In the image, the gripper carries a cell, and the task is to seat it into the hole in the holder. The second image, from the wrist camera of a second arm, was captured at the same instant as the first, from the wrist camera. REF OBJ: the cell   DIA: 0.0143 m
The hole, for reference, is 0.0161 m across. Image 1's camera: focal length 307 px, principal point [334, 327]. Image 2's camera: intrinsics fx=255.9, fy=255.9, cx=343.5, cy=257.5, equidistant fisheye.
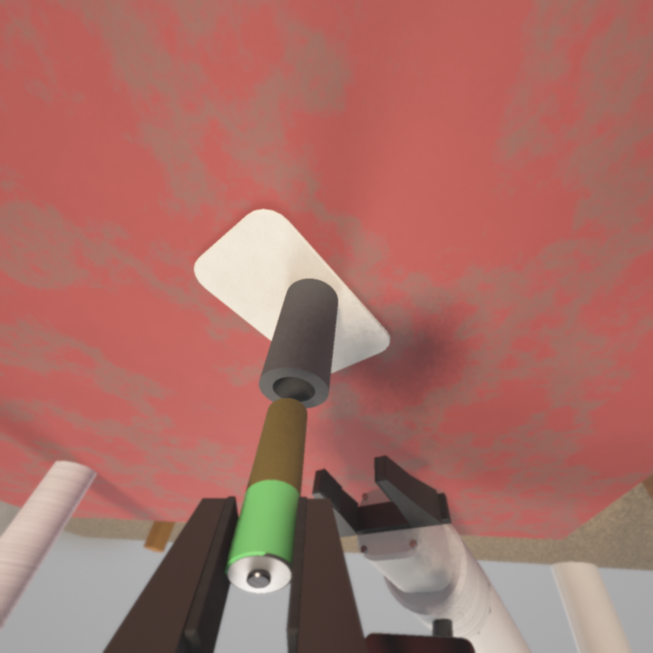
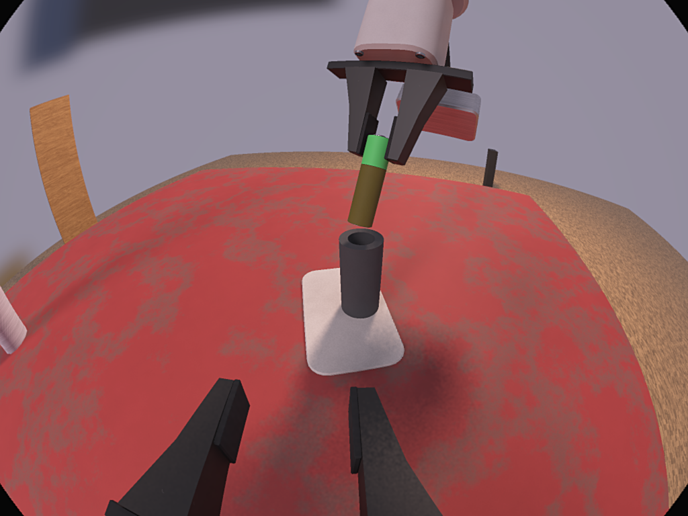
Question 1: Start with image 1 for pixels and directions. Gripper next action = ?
Tilt the cell's back end 21 degrees away from the camera, pivoting on its tip. Move the cell 0.12 cm towards the camera. Then push it straight in.
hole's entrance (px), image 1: [293, 389]
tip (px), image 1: [287, 413]
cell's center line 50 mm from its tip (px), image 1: [259, 575]
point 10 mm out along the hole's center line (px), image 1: [288, 413]
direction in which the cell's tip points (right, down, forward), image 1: [-0.02, -0.41, 0.91]
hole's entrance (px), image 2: [361, 238]
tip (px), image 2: [359, 224]
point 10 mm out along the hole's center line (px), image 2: [361, 222]
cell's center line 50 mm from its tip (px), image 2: [381, 138]
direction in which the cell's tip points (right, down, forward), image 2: [-0.23, 0.93, 0.30]
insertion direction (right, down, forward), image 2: [0.02, 0.84, 0.54]
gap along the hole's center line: 0.94 cm
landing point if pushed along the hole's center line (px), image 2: [359, 238]
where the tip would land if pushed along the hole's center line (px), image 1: [292, 391]
